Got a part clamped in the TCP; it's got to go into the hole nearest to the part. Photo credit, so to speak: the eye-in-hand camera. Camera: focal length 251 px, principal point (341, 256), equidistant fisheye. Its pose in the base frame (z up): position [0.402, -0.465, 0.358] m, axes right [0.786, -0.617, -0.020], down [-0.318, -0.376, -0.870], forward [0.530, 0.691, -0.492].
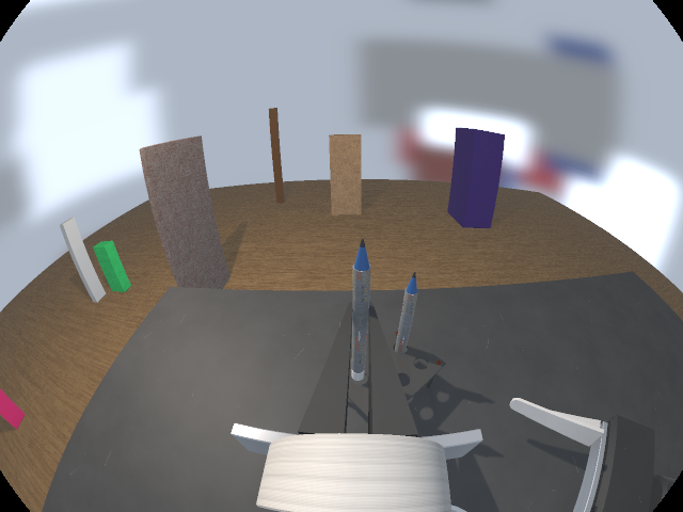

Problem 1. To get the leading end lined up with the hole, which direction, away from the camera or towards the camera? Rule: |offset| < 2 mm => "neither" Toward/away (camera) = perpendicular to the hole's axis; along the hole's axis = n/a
neither

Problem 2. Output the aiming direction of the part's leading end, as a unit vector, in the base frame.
[0.00, 0.00, -1.00]

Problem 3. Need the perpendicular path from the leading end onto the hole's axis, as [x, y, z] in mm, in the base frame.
[0.8, -1.6, 0.0]
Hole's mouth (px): (359, 378)
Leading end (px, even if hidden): (357, 376)
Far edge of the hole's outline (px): (360, 371)
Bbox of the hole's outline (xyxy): [351, 371, 368, 384]
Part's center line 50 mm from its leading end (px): (359, 339)
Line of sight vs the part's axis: 33 degrees
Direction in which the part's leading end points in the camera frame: [0.02, 0.87, 0.49]
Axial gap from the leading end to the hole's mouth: 1.9 mm
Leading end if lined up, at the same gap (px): (359, 376)
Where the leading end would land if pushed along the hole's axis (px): (357, 377)
